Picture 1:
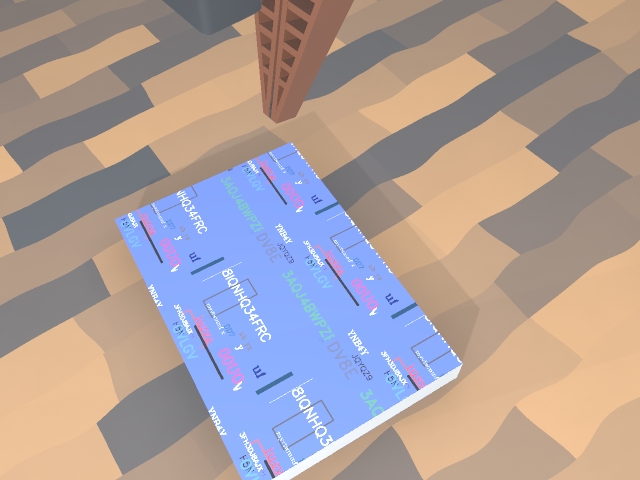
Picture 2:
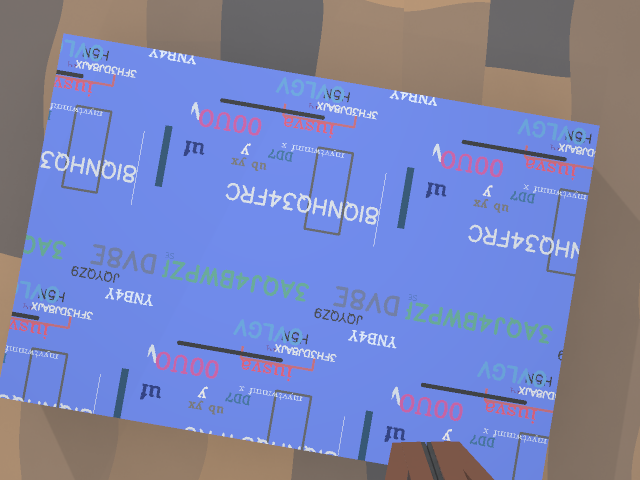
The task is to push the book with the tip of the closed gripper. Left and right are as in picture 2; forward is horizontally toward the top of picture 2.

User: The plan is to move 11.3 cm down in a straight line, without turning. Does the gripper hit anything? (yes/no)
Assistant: yes
